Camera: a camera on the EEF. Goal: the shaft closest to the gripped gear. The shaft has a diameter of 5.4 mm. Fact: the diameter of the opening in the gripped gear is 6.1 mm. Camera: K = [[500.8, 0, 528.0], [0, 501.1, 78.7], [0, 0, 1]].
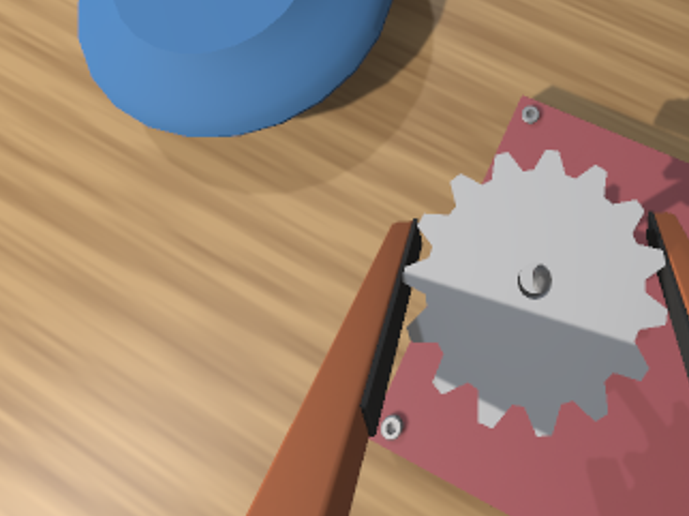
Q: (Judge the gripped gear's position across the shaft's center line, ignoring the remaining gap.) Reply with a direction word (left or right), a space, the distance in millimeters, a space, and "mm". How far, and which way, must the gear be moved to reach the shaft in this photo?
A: right 2 mm

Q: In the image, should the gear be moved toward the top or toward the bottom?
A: Bottom
